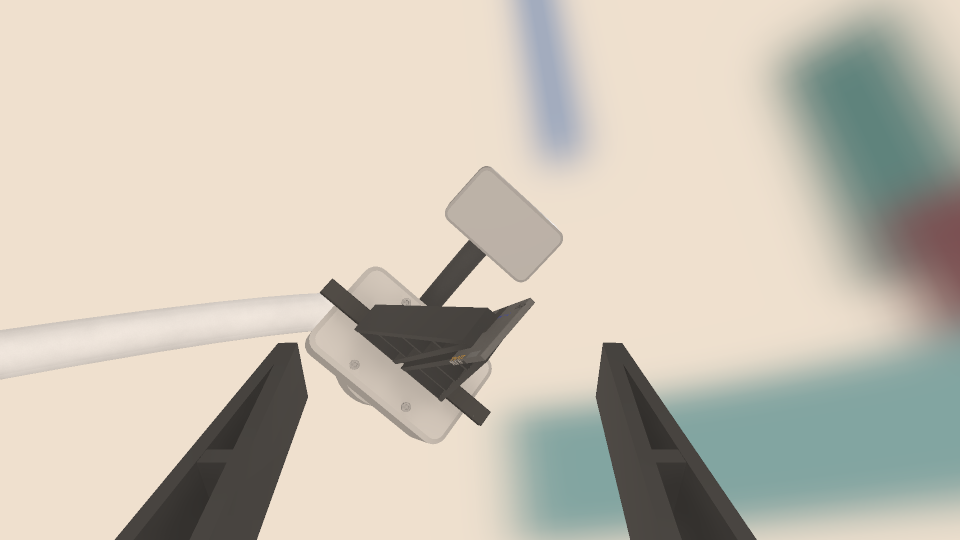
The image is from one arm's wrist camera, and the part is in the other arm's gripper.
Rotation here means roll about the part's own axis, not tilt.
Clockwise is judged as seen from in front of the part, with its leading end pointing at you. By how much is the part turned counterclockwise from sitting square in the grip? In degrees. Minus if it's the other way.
-4
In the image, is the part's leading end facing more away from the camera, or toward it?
toward
